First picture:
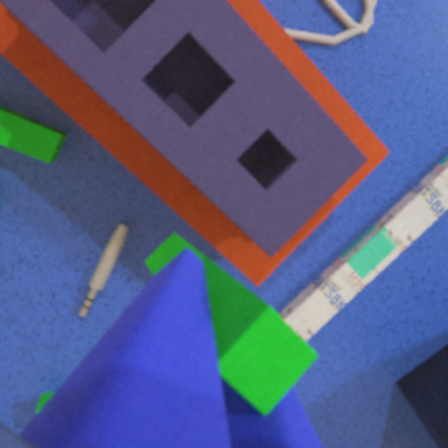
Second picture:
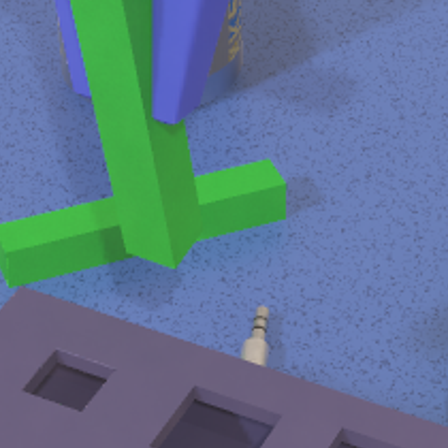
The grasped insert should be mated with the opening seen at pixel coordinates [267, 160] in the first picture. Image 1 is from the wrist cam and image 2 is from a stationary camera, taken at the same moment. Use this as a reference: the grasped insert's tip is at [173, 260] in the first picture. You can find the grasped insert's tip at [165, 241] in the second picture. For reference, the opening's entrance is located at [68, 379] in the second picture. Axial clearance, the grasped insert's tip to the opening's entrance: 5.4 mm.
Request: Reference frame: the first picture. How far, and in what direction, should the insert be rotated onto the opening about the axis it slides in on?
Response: 3.3 degrees counterclockwise

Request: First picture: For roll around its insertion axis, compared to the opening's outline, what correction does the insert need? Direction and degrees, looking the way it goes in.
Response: Counterclockwise 3.3°

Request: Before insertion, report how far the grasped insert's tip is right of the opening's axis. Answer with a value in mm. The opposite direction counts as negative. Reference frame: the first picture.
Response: -28.6

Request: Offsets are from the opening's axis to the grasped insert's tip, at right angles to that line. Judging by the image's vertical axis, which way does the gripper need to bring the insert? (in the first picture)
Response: Up

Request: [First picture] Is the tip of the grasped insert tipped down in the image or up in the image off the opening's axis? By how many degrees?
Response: down, 6.4°

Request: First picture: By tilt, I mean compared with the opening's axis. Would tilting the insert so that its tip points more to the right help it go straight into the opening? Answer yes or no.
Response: yes

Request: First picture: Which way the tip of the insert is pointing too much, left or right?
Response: It points too much to the left.

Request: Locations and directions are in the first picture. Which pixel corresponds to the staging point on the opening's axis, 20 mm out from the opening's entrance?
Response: [283, 169]

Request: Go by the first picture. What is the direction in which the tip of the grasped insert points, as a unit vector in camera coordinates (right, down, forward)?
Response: [-0.35, -0.09, 0.93]

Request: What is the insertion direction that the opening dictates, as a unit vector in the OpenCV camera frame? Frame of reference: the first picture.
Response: [-0.20, -0.21, 0.96]

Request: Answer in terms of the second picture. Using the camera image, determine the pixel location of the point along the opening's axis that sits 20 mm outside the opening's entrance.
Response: [62, 300]

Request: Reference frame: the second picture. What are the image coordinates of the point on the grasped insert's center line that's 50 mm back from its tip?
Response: [128, 61]

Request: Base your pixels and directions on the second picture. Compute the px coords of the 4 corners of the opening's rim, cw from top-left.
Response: [56, 348], [115, 368], [81, 411], [21, 389]

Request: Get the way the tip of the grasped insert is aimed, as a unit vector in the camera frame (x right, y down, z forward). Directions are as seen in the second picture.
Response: [0.16, 0.64, 0.75]

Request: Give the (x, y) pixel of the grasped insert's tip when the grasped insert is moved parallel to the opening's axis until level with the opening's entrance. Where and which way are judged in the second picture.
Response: [165, 262]

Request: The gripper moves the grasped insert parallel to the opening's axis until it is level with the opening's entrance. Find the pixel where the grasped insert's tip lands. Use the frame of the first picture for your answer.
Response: [173, 254]

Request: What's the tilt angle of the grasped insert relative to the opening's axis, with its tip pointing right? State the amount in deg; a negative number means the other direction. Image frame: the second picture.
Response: 6.8

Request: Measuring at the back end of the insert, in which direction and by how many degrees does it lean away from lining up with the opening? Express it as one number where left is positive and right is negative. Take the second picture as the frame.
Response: +6.8°
